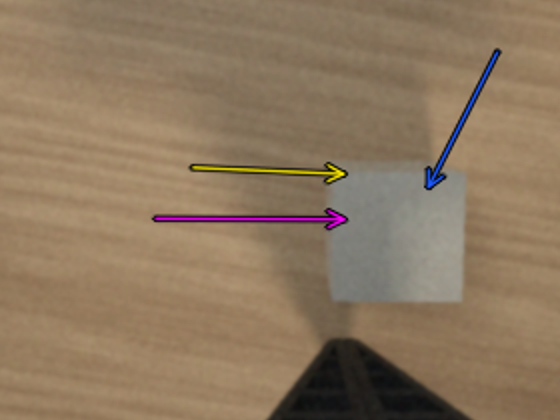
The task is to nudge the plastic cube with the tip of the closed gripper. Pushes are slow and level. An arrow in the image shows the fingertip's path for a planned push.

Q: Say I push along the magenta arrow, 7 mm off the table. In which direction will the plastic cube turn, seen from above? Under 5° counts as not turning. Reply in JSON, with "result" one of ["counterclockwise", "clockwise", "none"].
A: {"result": "none"}
